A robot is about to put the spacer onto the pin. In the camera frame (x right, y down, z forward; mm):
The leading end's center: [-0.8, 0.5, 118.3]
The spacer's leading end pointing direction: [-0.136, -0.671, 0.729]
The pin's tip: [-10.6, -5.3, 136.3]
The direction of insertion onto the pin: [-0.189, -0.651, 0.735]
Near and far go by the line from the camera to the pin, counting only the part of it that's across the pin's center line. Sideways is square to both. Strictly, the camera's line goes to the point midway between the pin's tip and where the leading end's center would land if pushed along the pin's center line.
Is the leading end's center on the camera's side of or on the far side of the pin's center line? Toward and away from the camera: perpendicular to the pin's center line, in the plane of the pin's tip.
camera's side
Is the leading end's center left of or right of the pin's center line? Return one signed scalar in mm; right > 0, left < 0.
7
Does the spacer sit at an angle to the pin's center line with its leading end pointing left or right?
right
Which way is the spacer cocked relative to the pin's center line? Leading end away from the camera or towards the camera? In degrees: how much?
0.6° towards
